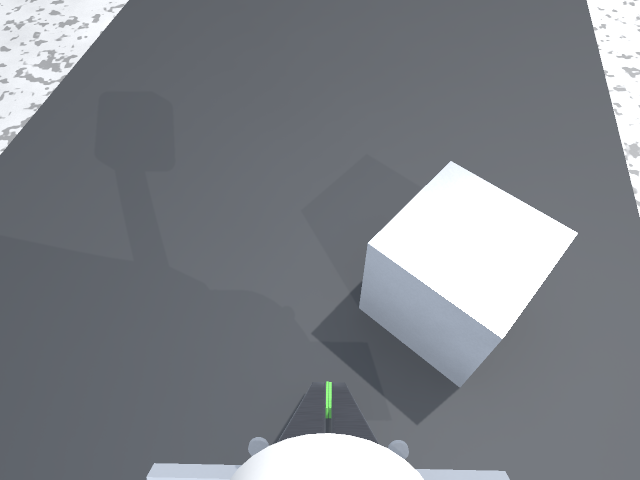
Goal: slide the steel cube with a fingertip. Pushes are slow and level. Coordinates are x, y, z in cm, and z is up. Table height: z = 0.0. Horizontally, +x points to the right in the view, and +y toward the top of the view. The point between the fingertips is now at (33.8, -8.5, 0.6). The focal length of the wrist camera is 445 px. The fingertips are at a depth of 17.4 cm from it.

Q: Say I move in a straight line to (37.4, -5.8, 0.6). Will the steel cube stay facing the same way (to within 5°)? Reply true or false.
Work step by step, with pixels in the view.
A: The push goes from (328, 386) to (412, 321).
In the view, it goes mostly right.
The center of mass is at (455, 275). Projected to the push's height, it's at (444, 297).
The push's line passes through the center of mass.
Pushing right, through the center of mass, slides it with almost no turn.
Answer: true
